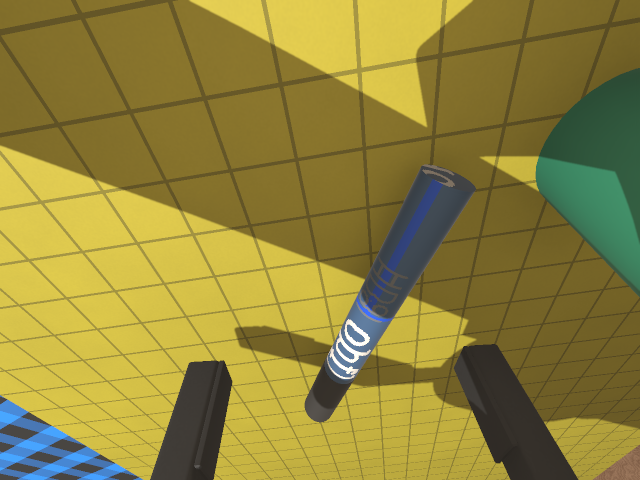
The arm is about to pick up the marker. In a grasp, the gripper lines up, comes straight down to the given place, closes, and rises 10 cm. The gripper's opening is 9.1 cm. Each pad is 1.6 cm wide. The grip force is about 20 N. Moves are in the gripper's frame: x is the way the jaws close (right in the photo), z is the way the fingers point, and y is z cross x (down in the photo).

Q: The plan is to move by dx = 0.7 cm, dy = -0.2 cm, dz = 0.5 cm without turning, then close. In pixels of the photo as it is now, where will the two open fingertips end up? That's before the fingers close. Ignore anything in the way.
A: [248, 355] and [471, 342]

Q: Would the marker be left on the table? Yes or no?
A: Yes
